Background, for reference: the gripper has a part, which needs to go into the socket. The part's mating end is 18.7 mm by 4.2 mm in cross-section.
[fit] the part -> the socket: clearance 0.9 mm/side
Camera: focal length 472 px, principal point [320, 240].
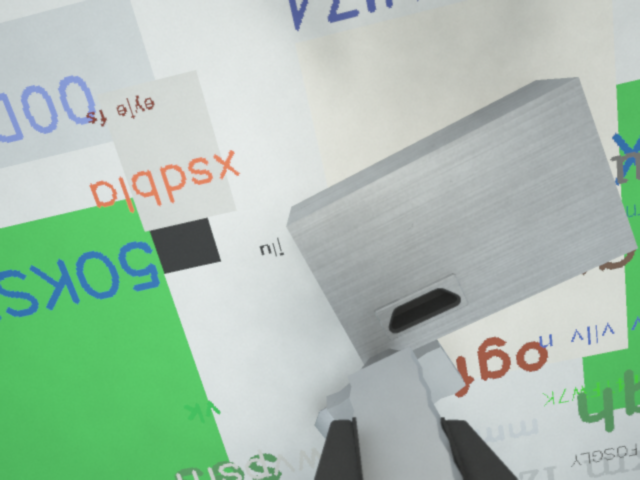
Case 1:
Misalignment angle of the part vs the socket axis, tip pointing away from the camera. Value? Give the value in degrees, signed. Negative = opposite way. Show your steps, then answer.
Tip at [380, 355]
30 mm back along its center line: [396, 423]
If it were straight, that would be at [396, 423]
The difference has a component of 0.0 px away from the camera
At about 3.6 px/mm, that's 0.0 / 3.6 = 0.0 mm
Its tail end leans asin(0.0 / 30) = 0° that way
Answer: 0
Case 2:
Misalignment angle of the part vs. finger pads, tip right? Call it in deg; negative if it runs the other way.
0
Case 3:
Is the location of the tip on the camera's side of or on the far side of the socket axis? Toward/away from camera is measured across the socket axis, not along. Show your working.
Tip at [380, 355], socket at [422, 308]
Gap along the axis ≈ 0.2 mm
Pushed straight in, it lands at [380, 355]
Its miss has a component of 32.2 px away from the camera
Scale that way ≈ 3.07 px/mm
Offset = 32.2 / 3.07 = 10.5 mm
Answer: Far side
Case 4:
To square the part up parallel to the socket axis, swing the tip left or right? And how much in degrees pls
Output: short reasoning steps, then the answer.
Tip at [380, 355]
30 mm back along its center line: [396, 423]
If it were straight, that would be at [396, 423]
The difference has a component of 0.0 px right
At about 4.25 px/mm, that's 0.0 / 4.25 = 0.0 mm
Its tail end leans asin(0.0 / 30) = 0° that way
Answer: 0 degrees
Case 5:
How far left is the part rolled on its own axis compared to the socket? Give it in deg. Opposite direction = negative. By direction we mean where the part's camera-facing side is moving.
1
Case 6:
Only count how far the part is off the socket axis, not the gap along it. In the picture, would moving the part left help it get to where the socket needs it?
No
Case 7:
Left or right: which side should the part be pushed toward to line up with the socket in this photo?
right
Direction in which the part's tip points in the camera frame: [0.00, -0.29, 0.96]
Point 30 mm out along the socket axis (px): [449, 365]
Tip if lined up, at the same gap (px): [422, 309]
